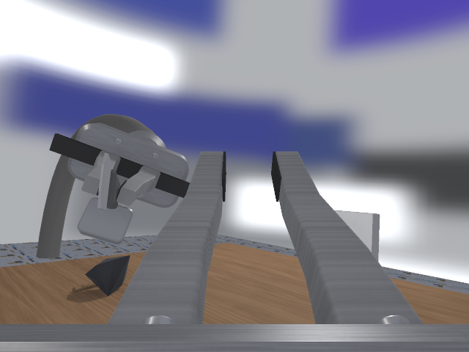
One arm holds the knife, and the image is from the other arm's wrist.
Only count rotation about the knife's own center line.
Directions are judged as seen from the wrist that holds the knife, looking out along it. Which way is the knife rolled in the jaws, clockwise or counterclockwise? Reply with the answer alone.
clockwise

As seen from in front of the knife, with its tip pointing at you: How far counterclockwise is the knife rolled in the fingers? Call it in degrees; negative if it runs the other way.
16

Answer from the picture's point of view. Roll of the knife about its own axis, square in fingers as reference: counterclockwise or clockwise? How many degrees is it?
counterclockwise, 16°

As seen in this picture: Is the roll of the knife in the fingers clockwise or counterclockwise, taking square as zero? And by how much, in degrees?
counterclockwise, 16°
